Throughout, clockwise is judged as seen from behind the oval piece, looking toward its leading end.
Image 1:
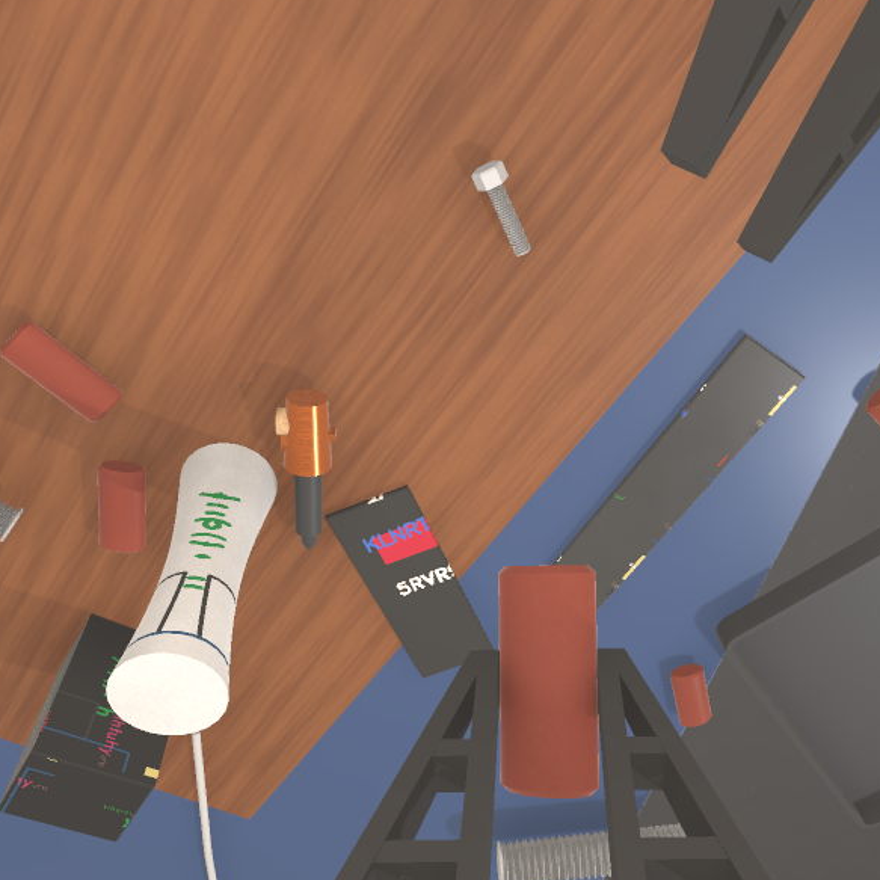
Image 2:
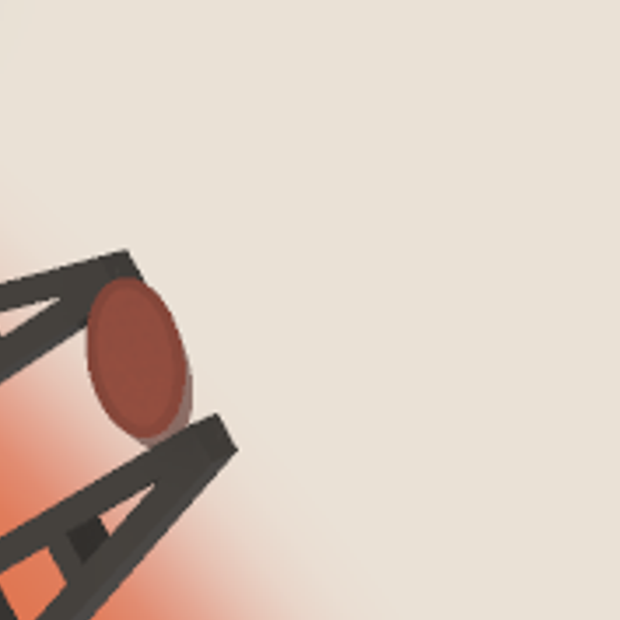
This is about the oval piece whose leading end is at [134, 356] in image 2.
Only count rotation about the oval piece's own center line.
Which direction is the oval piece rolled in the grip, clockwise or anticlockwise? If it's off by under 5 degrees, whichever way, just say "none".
Anticlockwise

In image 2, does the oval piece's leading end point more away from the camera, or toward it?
Toward
